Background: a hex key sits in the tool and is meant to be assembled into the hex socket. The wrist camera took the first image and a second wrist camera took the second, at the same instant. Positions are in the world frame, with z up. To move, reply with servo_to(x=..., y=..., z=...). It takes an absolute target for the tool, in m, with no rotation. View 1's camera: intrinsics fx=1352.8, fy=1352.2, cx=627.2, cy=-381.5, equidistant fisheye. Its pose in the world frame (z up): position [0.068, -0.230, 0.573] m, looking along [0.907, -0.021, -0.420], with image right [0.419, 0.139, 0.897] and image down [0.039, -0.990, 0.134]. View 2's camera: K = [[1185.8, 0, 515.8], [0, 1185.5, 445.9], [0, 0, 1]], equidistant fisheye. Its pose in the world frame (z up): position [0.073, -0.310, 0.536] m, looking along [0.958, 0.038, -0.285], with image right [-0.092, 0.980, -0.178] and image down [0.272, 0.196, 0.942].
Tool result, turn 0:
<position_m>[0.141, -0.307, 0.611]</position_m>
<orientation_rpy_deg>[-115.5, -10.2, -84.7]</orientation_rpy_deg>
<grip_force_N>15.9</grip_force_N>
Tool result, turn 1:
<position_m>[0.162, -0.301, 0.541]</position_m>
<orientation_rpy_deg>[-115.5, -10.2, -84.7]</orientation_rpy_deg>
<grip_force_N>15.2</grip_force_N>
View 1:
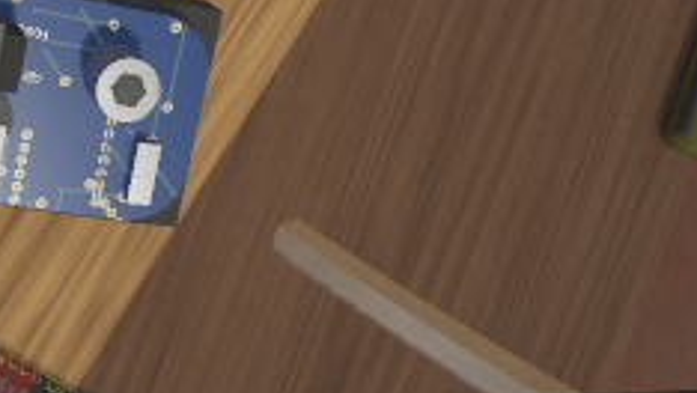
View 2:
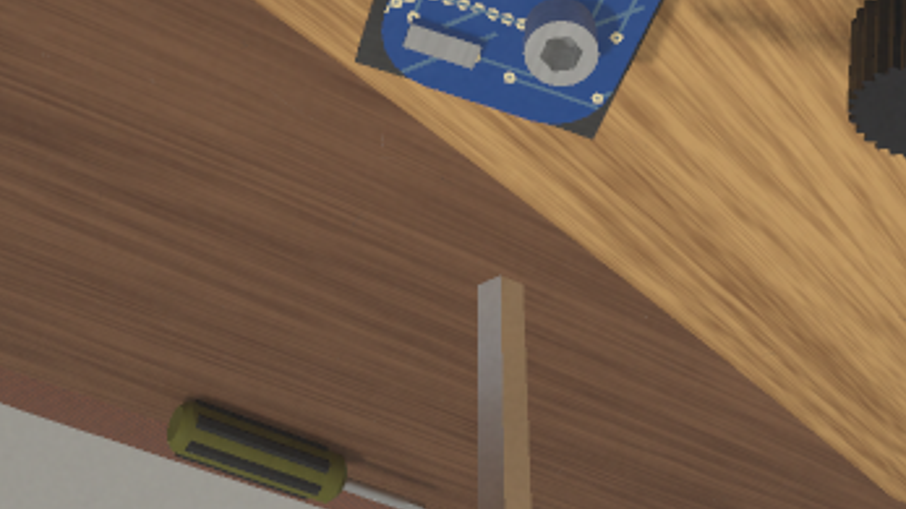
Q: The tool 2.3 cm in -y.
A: servo_to(x=0.162, y=-0.324, z=0.541)
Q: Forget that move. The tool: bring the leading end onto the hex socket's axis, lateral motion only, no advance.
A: servo_to(x=0.156, y=-0.295, z=0.537)
